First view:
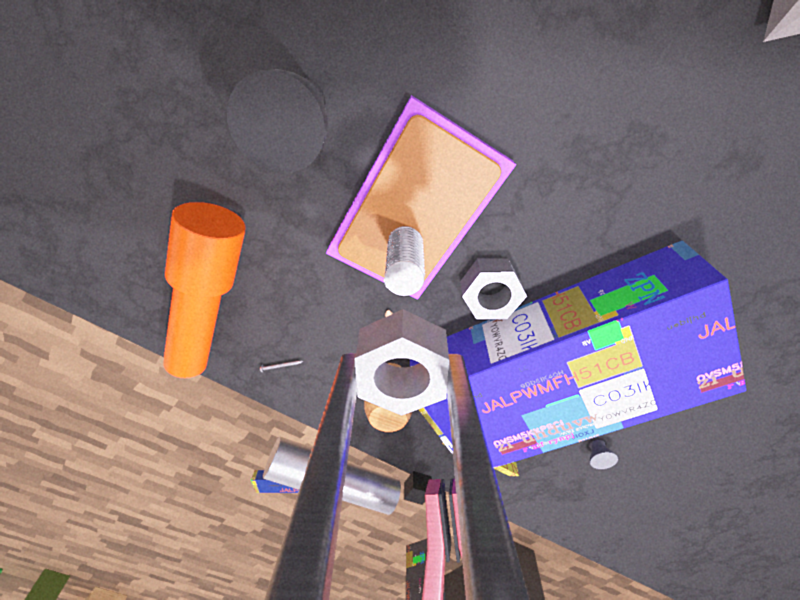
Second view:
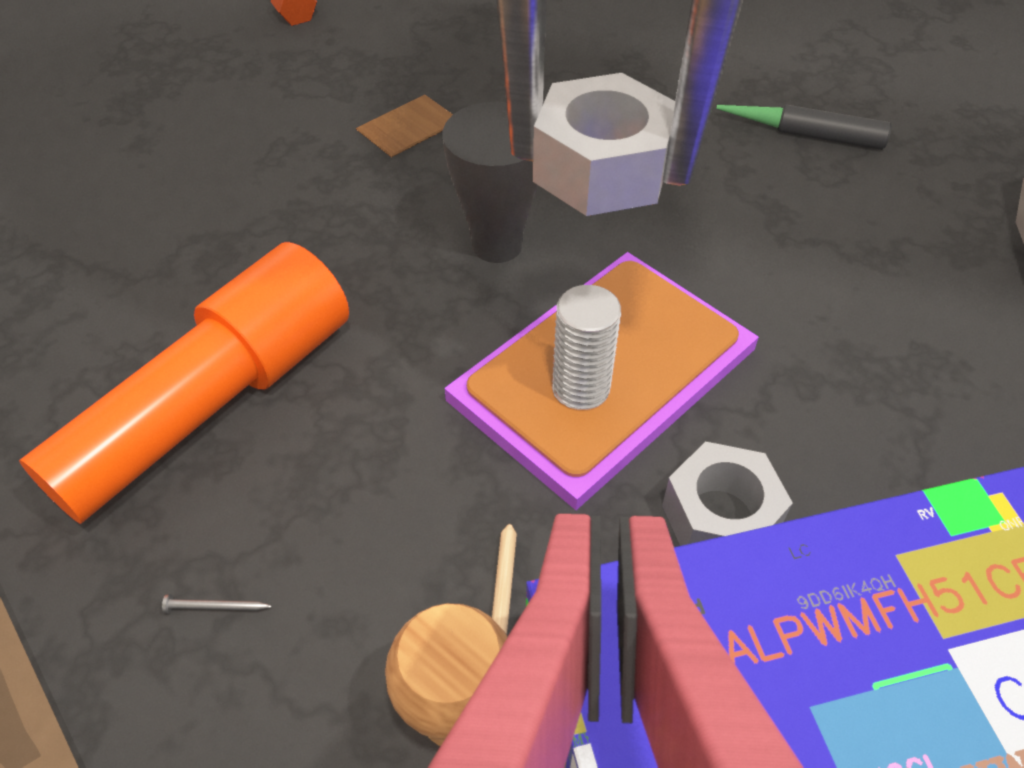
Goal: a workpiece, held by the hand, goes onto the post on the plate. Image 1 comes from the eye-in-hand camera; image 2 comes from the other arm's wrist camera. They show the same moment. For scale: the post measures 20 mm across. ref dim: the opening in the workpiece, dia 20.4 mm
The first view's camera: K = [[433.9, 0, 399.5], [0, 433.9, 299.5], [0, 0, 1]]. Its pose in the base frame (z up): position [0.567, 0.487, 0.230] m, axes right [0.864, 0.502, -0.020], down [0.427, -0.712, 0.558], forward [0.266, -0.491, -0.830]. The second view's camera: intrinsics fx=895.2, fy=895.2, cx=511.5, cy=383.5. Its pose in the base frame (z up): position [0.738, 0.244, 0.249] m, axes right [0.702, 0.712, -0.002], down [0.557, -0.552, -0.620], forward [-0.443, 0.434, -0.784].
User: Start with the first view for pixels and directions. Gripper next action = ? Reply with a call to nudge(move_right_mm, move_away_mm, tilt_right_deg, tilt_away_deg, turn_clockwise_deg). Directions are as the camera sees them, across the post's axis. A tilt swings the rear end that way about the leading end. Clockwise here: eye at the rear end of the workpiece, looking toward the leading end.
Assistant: nudge(0.0, 0.0, 0, 0, 0)

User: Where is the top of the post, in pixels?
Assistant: (404, 279)

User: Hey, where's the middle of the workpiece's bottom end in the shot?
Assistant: (402, 347)

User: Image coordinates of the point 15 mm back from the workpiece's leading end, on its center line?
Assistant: (402, 375)

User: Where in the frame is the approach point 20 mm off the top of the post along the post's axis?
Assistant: (403, 302)

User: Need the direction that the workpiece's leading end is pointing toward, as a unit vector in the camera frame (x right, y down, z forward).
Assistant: [0.02, -0.56, 0.83]

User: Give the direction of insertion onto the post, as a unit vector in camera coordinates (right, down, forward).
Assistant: [0.02, -0.56, 0.83]

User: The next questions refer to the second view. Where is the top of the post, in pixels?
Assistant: (589, 306)

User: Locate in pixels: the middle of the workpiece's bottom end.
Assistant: (601, 170)

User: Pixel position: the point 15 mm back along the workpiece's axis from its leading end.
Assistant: (606, 121)

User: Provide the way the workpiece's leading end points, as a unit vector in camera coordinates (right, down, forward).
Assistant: [0.00, 0.62, 0.78]

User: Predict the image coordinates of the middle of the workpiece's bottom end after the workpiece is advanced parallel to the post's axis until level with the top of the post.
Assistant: (588, 306)

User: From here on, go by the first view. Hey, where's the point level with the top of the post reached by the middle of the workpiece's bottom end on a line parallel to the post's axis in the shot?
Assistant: (404, 279)
